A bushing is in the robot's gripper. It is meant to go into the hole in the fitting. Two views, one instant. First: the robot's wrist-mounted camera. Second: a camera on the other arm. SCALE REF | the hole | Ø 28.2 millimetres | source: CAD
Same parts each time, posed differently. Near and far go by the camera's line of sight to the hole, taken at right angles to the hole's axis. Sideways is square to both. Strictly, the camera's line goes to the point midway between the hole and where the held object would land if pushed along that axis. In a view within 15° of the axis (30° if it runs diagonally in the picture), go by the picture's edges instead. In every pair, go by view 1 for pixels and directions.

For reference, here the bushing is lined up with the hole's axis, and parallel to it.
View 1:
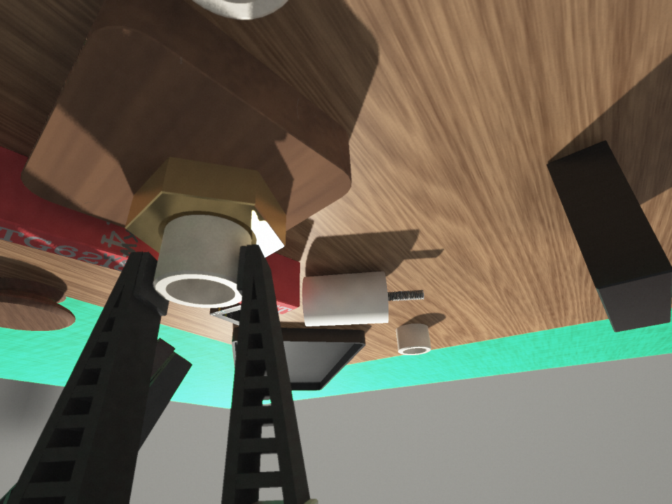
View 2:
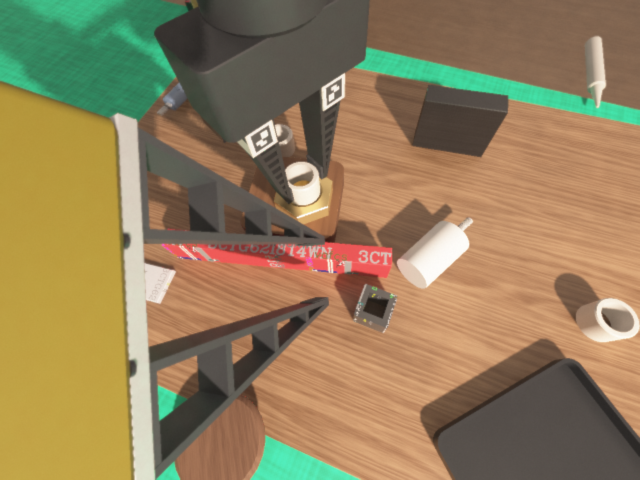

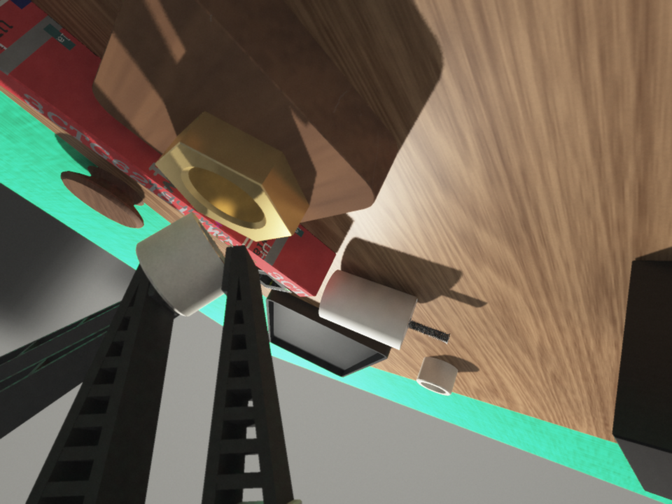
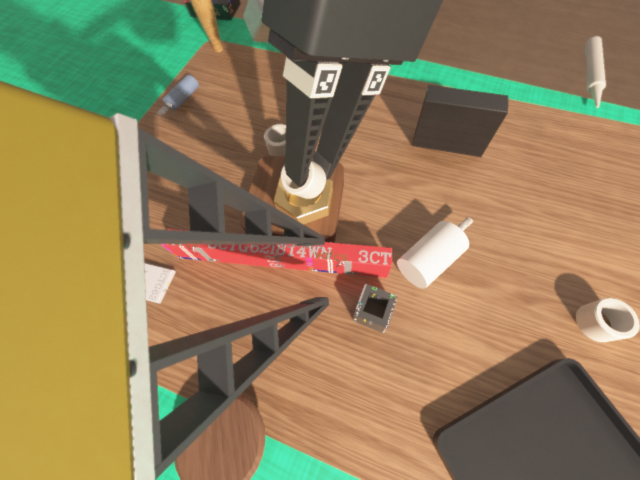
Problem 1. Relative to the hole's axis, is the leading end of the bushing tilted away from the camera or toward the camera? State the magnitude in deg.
19.9° toward
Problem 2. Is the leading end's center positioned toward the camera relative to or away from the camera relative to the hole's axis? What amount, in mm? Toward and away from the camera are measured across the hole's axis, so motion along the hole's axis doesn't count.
2.1 mm away
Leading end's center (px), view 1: (216, 248)

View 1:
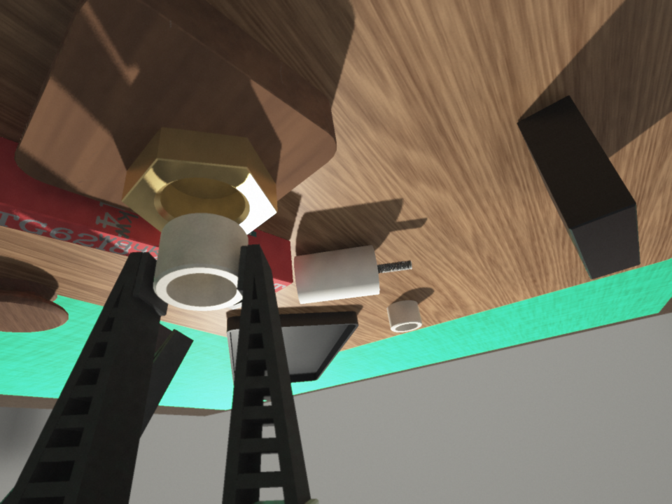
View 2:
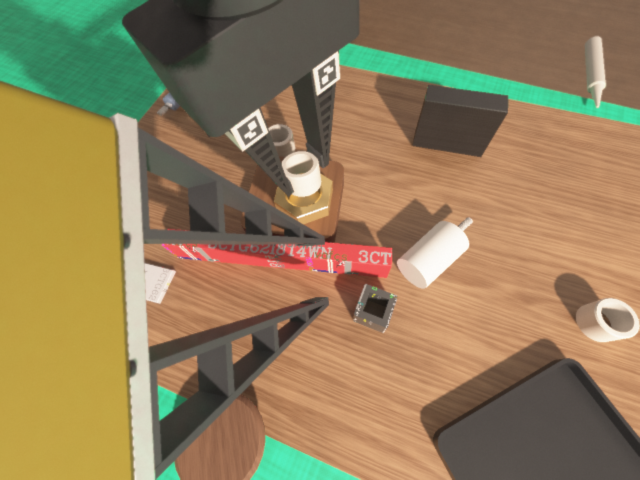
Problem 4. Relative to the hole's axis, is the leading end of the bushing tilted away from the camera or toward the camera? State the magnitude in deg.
5.9° away
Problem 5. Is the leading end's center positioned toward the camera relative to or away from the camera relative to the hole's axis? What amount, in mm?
1.6 mm away
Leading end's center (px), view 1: (205, 240)

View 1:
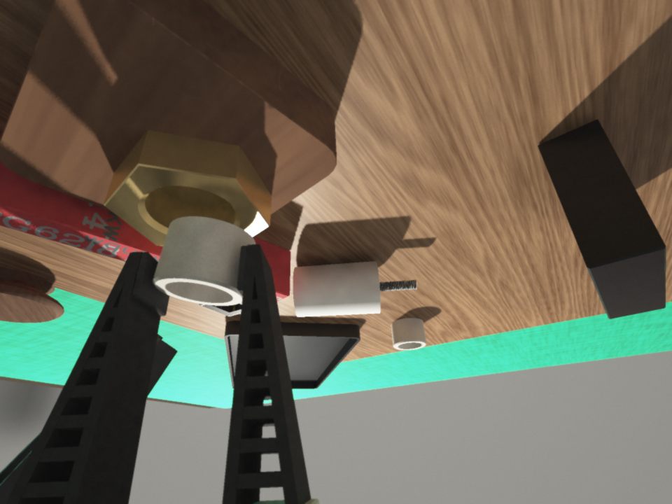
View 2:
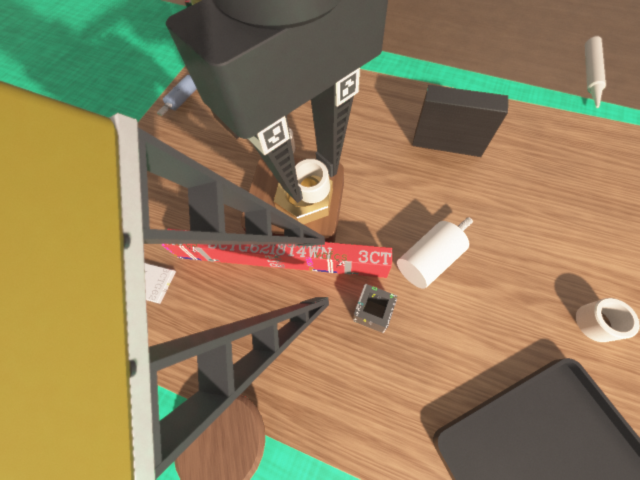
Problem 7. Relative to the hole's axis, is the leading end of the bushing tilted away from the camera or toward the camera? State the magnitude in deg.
7.6° toward
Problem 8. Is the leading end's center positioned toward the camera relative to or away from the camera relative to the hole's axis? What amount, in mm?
2.5 mm away
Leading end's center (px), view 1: (213, 237)

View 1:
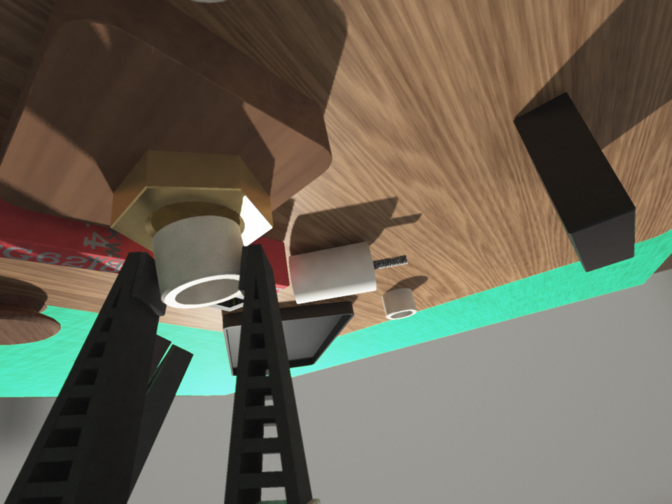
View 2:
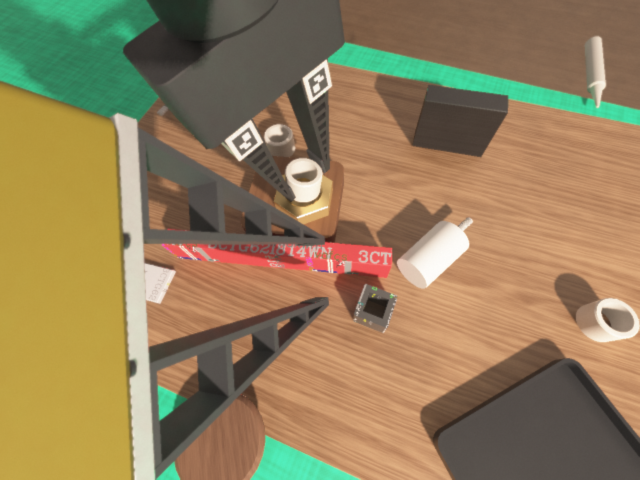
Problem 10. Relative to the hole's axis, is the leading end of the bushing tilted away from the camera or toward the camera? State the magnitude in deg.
1.4° toward
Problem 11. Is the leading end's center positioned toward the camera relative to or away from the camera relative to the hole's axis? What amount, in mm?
0.0 mm
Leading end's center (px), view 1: (197, 237)

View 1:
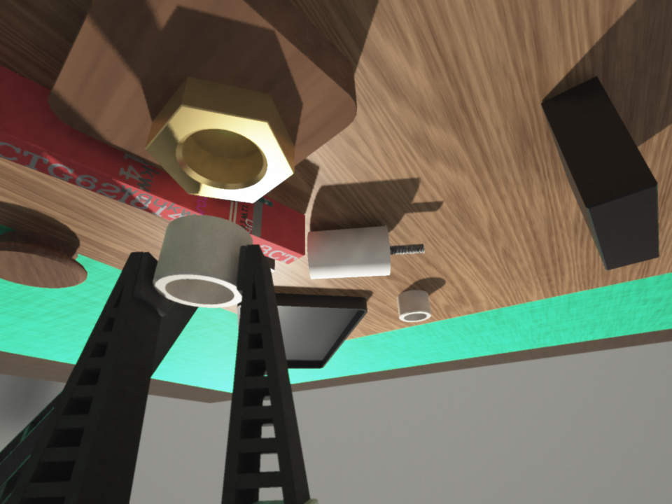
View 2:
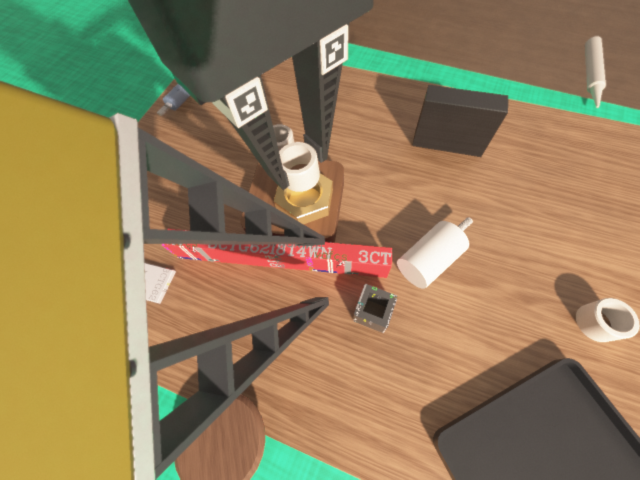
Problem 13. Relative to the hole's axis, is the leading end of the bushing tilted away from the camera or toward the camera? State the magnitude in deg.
1.0° toward
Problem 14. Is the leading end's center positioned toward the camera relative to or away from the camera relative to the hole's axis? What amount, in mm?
6.5 mm away
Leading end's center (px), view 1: (210, 238)
